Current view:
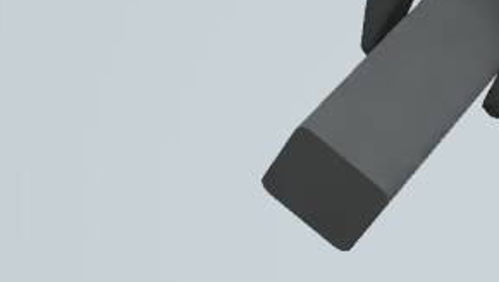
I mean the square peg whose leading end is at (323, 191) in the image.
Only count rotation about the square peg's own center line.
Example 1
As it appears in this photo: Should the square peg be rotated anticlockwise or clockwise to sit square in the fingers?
Anticlockwise
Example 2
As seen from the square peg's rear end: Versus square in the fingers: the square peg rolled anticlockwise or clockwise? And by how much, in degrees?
20.6 degrees anticlockwise
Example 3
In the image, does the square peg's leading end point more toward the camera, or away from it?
Toward
